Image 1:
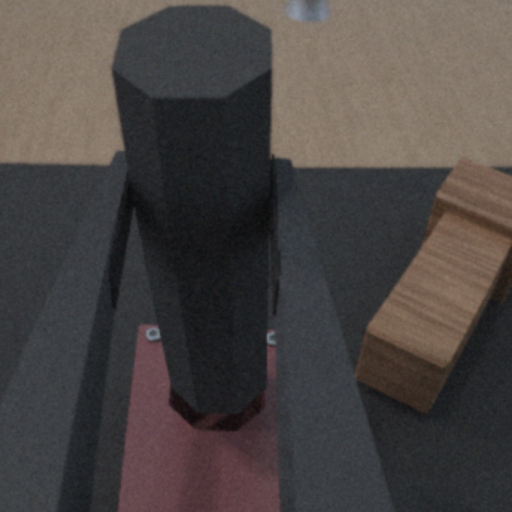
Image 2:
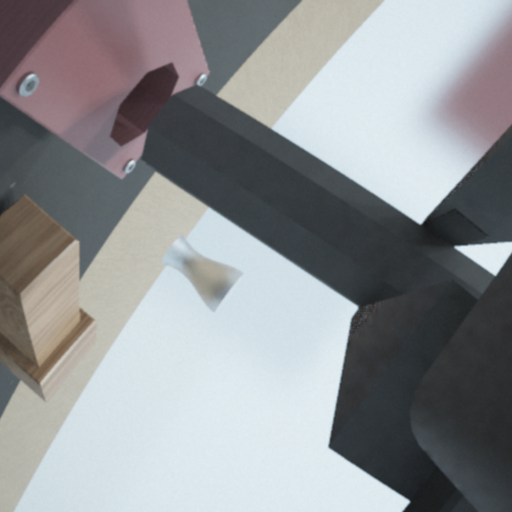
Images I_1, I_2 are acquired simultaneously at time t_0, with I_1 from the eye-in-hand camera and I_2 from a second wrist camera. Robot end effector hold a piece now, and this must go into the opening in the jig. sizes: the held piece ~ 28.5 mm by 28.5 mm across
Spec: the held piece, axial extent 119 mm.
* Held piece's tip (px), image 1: [219, 371]
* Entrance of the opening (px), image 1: [217, 390]
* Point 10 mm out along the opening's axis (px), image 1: [217, 373]
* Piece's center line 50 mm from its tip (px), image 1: [210, 275]
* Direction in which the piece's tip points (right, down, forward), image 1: [-0.03, 0.75, 0.66]
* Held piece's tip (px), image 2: [174, 127]
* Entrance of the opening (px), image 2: [145, 105]
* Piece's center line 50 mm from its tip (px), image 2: [305, 211]
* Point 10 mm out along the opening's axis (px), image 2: [167, 121]
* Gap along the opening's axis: 13.8 mm
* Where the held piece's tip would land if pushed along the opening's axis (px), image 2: [142, 104]
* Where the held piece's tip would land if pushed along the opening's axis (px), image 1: [218, 395]

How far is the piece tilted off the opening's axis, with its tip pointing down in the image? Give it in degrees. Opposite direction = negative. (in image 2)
4.1

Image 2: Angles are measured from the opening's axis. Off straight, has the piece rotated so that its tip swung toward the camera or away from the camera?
Away from the camera

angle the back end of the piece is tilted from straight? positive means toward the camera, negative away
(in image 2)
+6.6°

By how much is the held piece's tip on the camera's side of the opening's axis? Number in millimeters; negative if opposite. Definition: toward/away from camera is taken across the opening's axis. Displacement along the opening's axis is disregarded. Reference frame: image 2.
2.0

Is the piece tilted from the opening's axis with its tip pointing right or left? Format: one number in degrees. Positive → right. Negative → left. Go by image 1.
3.3

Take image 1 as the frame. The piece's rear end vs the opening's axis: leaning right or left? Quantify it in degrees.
Left, 3.3°
